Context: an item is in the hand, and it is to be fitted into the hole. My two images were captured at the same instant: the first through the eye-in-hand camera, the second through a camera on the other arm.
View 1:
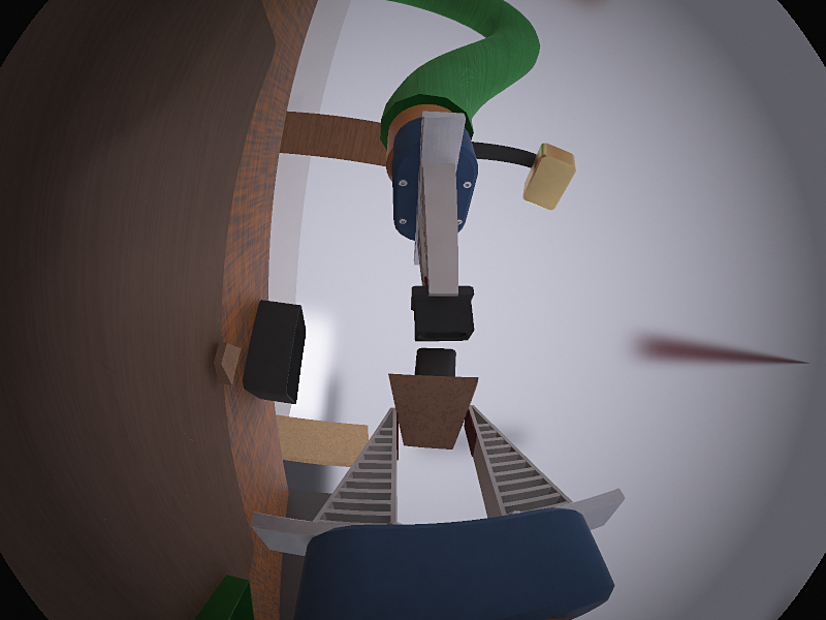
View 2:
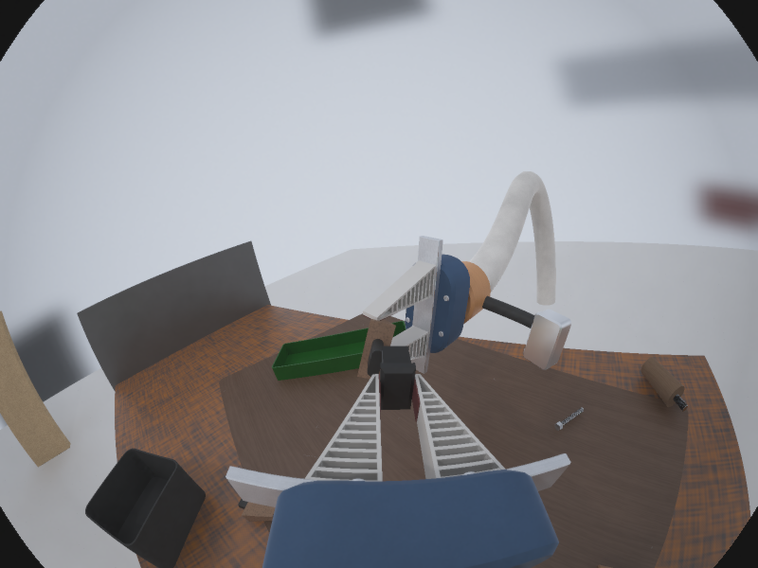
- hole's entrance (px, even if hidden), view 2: [393, 364]
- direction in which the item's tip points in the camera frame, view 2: [0.00, 0.24, -0.97]
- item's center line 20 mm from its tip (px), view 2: [375, 348]
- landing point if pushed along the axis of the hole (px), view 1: [436, 343]
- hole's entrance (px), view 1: [443, 336]
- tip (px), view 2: [375, 364]
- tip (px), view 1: [436, 350]

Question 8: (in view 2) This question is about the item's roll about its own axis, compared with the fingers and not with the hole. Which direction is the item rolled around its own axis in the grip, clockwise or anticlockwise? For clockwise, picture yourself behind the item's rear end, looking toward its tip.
anticlockwise
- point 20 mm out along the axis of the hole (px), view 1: [446, 378]
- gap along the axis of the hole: 3.6 mm
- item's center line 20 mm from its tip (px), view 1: [433, 389]

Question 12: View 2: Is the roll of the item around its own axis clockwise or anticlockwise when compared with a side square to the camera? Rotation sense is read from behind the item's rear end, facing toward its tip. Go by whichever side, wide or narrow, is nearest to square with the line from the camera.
anticlockwise

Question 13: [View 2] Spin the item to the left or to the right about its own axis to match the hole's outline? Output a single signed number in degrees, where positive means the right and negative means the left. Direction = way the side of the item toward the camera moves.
-11
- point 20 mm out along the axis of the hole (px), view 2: [391, 345]
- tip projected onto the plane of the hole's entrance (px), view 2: [375, 367]

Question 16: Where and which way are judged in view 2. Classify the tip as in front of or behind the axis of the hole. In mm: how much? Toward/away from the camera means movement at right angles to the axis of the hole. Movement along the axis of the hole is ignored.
1.6 mm behind

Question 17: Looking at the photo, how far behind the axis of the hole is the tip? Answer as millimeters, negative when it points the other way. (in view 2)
1.6

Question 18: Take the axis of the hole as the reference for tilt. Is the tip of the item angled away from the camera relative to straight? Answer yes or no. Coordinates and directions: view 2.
no

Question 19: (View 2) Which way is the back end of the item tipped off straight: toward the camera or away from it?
The back end is tipped away from the camera.

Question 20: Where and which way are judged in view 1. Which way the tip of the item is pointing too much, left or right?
It points too much to the right.

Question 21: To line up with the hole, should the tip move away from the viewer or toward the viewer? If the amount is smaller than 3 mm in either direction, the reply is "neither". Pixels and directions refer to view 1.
toward

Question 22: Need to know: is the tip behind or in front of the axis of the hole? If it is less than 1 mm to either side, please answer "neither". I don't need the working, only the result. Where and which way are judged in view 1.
behind
